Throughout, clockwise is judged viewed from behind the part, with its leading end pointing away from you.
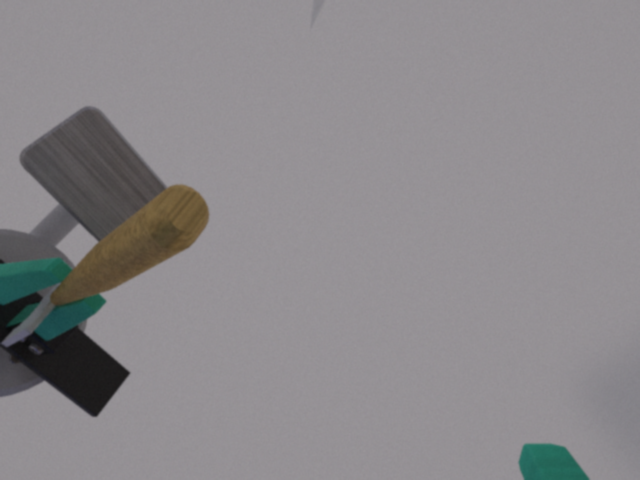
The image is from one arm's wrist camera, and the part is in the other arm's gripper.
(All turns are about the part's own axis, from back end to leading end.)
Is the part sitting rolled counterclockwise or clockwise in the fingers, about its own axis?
clockwise
